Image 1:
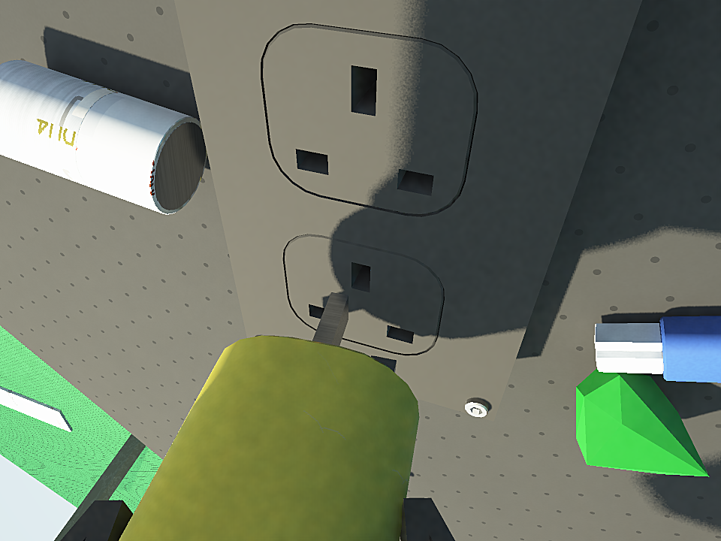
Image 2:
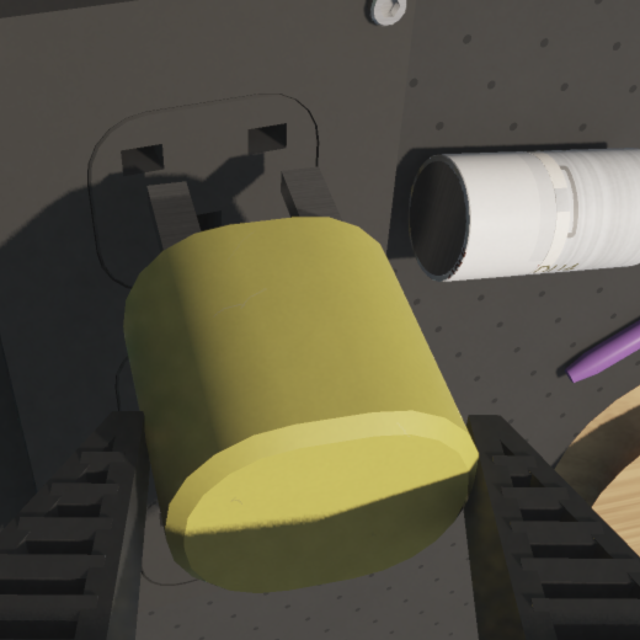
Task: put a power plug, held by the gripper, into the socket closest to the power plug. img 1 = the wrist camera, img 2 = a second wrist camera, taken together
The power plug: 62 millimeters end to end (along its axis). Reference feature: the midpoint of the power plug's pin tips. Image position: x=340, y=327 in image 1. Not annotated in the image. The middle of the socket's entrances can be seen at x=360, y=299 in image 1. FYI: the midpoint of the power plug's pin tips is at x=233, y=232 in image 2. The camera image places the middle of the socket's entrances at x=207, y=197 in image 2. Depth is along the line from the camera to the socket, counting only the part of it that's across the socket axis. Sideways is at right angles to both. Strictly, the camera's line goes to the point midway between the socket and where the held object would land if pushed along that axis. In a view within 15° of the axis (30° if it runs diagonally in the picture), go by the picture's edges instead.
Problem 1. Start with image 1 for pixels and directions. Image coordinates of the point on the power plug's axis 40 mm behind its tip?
x=285, y=485
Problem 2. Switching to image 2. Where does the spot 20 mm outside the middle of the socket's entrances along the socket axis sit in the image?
x=243, y=263
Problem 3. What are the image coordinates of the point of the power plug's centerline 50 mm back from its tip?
x=305, y=450
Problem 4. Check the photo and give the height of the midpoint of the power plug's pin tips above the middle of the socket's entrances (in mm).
11 mm
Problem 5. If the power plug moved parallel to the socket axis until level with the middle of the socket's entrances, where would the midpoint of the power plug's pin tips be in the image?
x=215, y=198
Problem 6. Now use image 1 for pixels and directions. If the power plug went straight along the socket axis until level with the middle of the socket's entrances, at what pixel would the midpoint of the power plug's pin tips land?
x=355, y=296
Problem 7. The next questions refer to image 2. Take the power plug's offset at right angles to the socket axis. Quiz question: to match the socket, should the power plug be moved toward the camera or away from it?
Toward it
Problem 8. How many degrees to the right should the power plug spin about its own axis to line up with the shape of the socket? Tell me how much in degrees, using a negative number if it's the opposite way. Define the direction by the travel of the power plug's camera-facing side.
0
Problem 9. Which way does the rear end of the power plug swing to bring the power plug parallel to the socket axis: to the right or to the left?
Right
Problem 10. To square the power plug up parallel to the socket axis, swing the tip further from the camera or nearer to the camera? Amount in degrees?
0°
